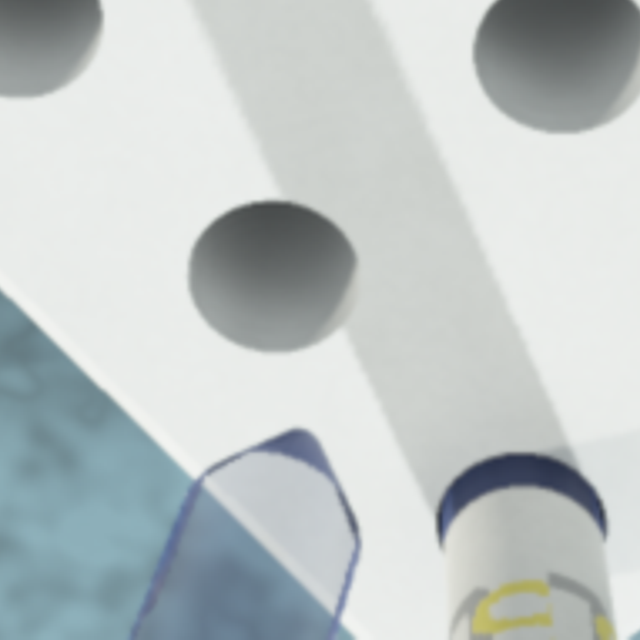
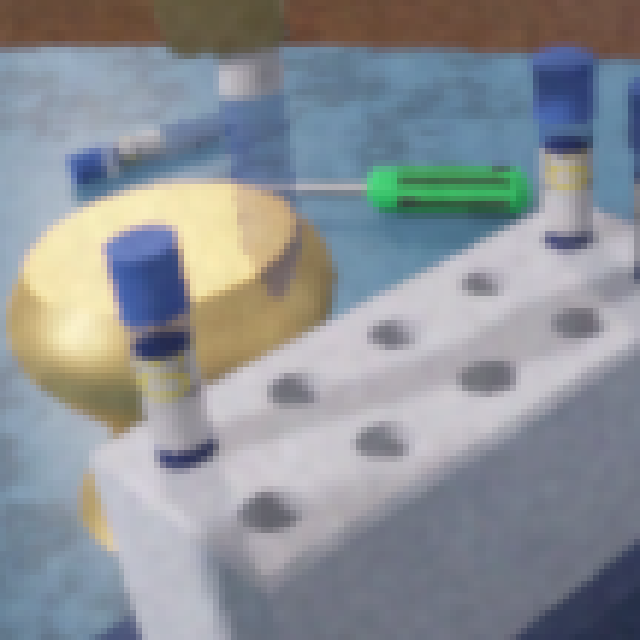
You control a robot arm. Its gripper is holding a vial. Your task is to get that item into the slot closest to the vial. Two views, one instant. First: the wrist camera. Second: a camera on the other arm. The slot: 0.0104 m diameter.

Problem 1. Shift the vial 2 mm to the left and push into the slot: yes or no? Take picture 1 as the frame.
No. Swing the vial's back end 10 deg to the right, pivoting on its tip. Then make that move, and guide it straight in.
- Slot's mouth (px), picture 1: (273, 277)
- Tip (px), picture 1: (300, 446)
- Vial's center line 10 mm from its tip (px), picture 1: (265, 547)
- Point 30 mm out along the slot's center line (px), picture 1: (264, 562)
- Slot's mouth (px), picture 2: (296, 388)
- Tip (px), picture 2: (279, 296)
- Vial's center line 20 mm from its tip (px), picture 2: (263, 173)
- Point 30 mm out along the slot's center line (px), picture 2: (270, 226)
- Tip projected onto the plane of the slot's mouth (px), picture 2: (295, 394)
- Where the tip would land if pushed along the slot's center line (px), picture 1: (302, 279)

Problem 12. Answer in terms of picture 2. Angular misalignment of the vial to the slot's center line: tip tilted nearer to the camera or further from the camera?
Nearer
